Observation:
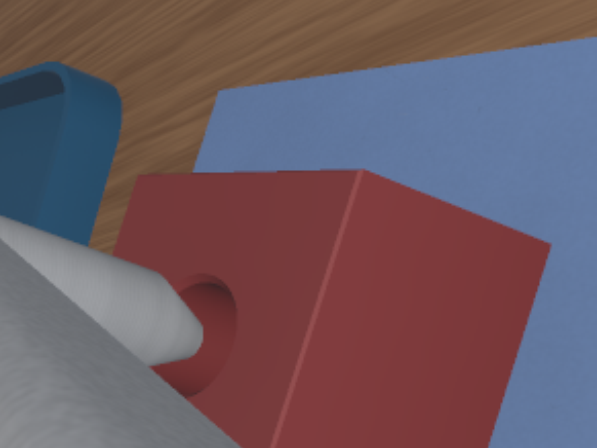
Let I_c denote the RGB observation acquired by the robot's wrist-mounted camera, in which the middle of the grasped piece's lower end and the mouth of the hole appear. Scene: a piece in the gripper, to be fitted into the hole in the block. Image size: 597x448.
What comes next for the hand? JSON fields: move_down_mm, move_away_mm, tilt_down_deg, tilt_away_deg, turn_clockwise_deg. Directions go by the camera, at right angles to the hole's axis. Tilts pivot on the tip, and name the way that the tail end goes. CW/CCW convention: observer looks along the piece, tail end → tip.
{"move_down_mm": -0.3, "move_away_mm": 0.7, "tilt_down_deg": 0, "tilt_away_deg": 0, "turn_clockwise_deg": 0}
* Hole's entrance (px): (186, 335)
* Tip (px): (187, 338)
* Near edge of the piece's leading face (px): (201, 343)
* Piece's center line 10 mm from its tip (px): (130, 318)
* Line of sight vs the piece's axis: 53 degrees
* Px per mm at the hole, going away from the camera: 4.6
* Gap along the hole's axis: 0 mm
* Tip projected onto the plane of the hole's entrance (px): (188, 338)
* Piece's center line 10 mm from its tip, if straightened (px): (130, 318)
